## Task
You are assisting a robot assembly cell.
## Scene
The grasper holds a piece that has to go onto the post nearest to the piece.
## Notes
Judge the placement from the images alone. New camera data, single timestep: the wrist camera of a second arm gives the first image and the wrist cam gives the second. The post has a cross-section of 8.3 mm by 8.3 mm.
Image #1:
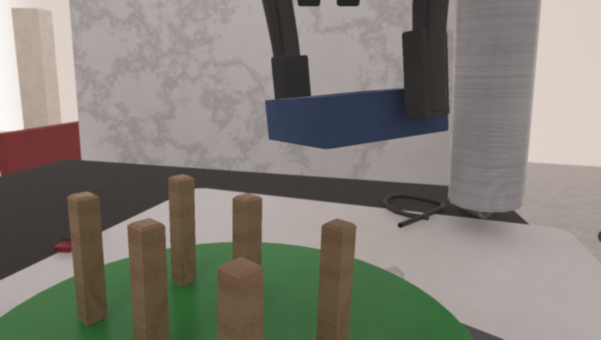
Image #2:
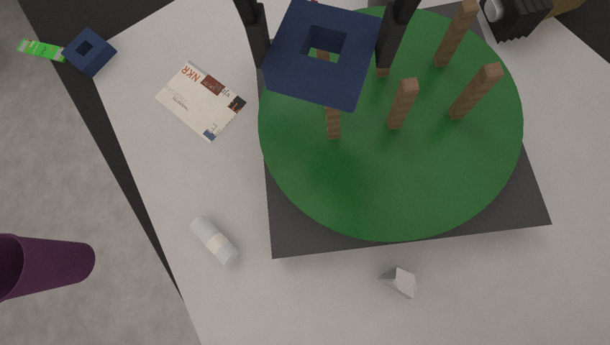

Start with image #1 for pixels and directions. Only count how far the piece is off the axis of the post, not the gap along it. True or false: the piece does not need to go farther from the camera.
False
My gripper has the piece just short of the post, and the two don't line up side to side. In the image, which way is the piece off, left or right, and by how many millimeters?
Right, 3 mm
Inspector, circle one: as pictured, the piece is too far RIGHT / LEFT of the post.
Right
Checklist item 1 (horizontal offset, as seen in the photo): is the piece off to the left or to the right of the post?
Right
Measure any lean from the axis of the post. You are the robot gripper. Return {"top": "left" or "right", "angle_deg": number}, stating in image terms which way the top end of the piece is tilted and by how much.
{"top": "left", "angle_deg": 7}
